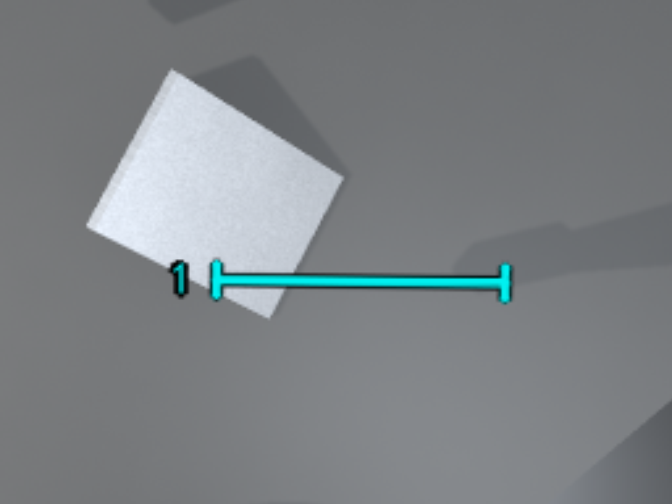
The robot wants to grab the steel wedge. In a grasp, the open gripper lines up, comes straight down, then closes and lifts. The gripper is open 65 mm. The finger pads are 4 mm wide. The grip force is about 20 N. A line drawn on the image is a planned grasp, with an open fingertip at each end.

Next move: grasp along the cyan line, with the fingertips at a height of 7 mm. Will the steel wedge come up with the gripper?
No.
